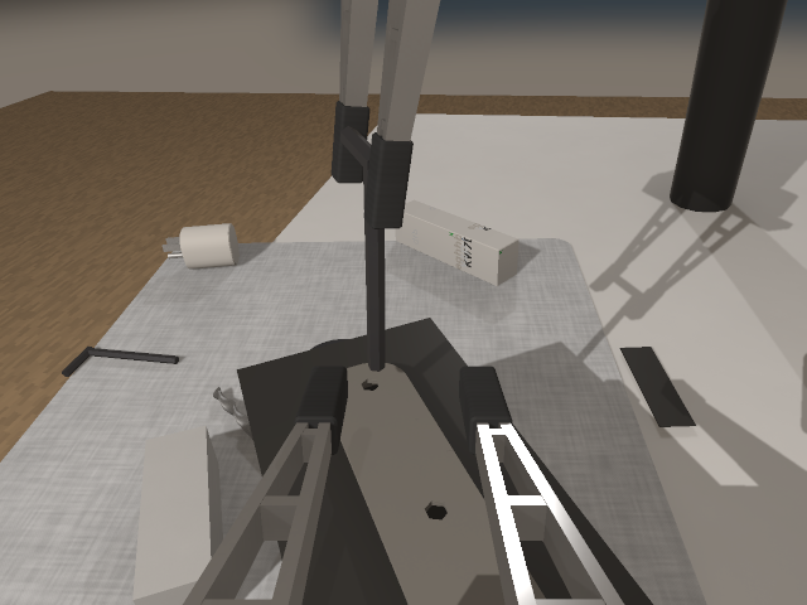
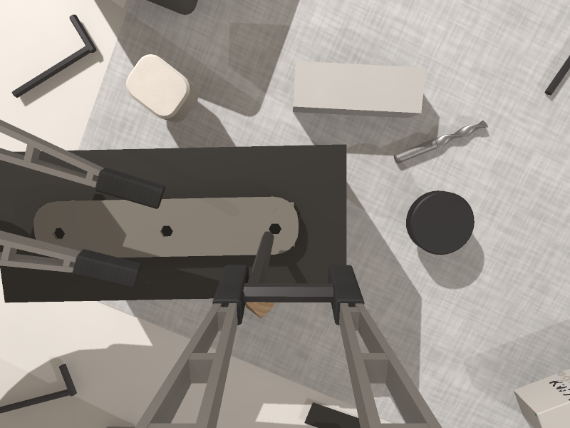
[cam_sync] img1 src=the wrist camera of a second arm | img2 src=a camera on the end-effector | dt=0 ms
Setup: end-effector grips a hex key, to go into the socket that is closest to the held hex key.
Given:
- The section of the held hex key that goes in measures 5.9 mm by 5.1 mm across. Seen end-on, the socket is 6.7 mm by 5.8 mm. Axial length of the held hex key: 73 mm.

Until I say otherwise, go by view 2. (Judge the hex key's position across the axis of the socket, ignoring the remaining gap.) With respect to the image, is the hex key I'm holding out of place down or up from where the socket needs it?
down
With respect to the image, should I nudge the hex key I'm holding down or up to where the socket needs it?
up
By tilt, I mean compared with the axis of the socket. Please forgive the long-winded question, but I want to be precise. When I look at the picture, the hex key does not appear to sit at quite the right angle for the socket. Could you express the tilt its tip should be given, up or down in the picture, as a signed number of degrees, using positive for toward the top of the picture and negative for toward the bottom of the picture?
-4°
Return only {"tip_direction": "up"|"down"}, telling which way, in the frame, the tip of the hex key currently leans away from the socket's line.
{"tip_direction": "up"}
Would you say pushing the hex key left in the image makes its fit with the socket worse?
Yes
